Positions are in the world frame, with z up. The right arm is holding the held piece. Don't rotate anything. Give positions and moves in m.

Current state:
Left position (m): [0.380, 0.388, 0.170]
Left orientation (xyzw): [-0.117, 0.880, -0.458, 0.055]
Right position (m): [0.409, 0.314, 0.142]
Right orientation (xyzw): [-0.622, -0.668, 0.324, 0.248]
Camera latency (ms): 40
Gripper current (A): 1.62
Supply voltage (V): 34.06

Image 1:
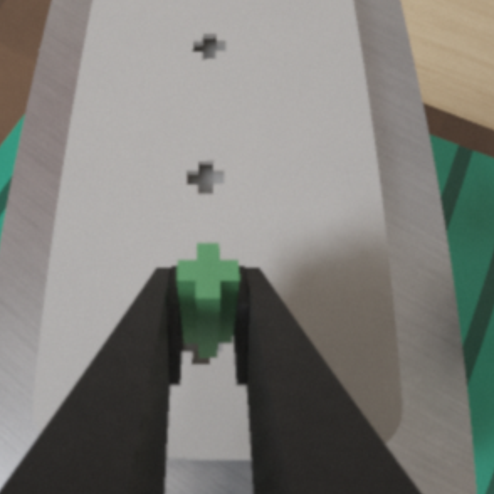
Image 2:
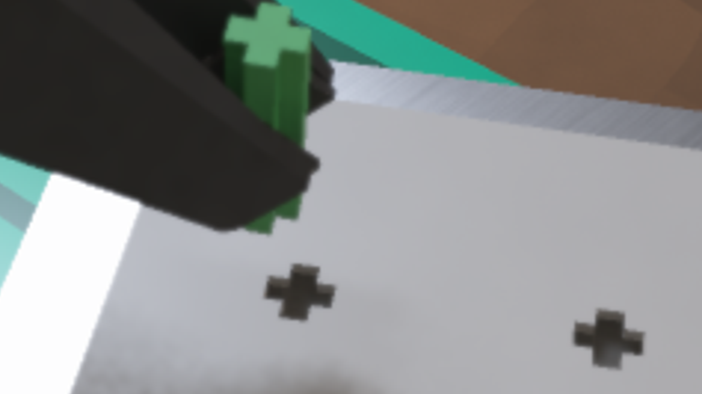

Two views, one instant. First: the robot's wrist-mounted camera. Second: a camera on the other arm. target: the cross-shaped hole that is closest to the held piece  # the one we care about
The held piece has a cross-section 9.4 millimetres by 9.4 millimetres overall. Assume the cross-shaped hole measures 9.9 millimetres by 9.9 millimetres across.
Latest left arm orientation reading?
[-0.117, 0.880, -0.458, 0.055]

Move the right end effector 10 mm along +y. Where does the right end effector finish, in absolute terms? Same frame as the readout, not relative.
[0.409, 0.324, 0.142]
